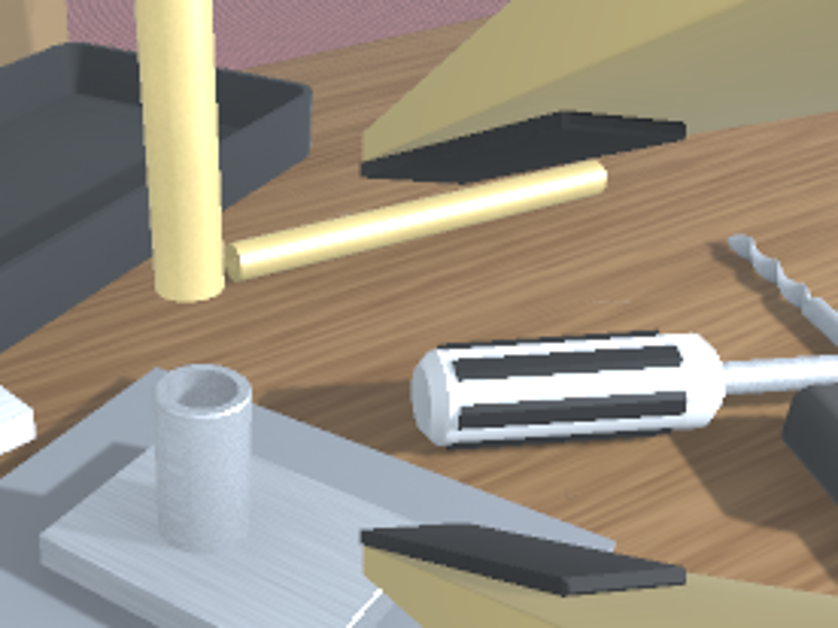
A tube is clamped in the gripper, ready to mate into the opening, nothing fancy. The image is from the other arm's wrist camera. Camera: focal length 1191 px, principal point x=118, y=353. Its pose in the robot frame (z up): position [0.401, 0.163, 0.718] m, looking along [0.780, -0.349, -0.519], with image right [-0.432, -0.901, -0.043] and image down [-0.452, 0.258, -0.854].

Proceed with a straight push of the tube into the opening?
Not yet. Tilt the tube's back end 2° right and 4° towards the camera, pivoting on its leading end. Move the tube 1.9 mm right and 6.6 mm away from the camera. Then push it straight in.

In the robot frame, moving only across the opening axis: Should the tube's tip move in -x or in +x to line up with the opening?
+x

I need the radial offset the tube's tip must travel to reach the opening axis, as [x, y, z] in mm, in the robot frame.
[4.9, -4.8, 0.0]
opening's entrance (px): x=202, y=388
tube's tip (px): x=189, y=287
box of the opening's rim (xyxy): [166, 369, 238, 408]
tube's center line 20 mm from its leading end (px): x=182, y=165
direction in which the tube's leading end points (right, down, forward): [0.08, 0.89, 0.46]
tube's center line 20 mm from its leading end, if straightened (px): x=188, y=168
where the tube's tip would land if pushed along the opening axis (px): x=191, y=410
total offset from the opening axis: 6.9 mm
